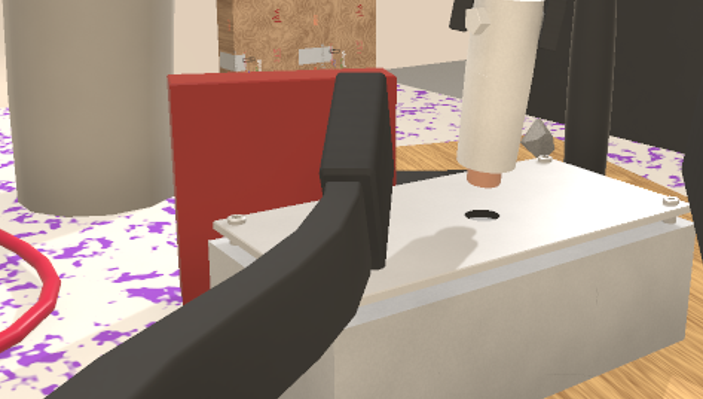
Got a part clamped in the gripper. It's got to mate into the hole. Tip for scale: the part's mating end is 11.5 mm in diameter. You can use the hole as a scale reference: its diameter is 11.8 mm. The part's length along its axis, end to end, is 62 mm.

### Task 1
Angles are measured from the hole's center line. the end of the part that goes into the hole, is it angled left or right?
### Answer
left
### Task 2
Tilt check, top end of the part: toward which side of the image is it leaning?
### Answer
Right
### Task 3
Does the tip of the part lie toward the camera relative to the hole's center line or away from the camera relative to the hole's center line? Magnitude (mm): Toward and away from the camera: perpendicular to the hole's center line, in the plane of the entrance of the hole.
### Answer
away, 1.6 mm
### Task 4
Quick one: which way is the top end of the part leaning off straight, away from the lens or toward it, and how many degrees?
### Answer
Toward the lens, 4°
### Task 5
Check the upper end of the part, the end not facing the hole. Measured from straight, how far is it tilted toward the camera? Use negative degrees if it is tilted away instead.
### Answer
4°
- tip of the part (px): [483, 181]
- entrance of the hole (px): [482, 215]
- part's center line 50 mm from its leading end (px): [504, 33]
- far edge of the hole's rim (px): [482, 209]
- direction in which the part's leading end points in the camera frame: [-0.13, 0.93, 0.34]
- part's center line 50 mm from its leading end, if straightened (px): [488, 30]
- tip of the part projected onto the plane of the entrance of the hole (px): [482, 213]
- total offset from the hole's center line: 1.6 mm
